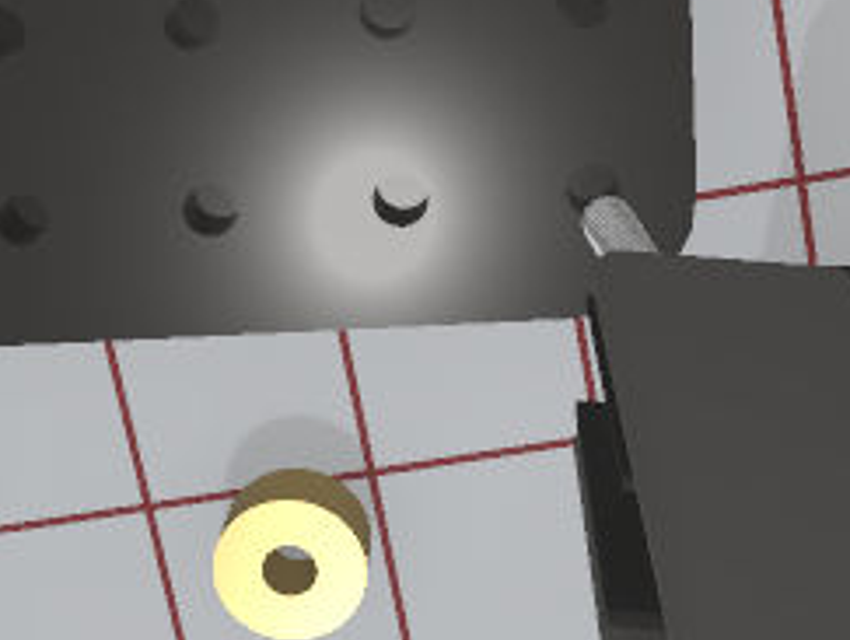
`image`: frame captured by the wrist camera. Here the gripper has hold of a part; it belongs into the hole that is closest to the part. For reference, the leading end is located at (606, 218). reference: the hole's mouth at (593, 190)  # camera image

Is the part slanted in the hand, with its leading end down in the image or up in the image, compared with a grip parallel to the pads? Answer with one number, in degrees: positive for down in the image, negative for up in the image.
-2
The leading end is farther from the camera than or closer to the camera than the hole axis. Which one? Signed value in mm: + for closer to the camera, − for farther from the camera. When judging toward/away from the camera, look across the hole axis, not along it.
3.7
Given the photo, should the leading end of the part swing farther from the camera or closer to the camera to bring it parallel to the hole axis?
farther
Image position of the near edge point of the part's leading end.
(600, 196)
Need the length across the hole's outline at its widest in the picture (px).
56 px
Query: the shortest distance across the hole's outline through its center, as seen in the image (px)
53 px
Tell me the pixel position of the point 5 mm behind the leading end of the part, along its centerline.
(617, 236)
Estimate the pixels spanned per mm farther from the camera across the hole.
7.2
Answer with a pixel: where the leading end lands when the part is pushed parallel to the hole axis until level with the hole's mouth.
(589, 163)
